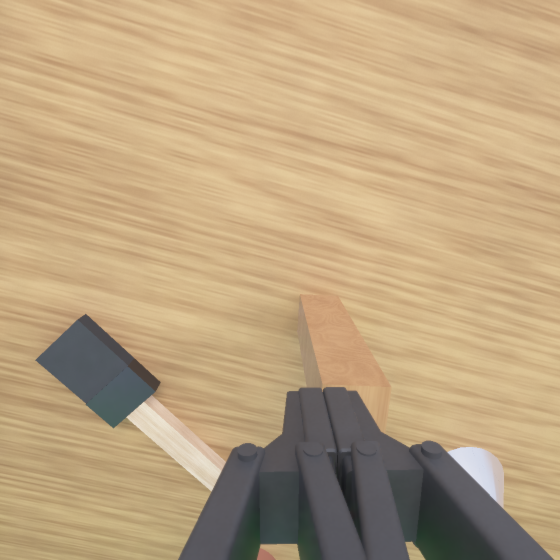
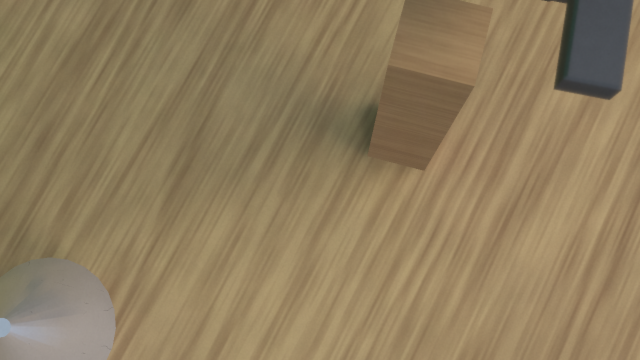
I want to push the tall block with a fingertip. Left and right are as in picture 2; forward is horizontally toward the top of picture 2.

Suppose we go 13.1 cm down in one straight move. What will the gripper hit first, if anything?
The tall block
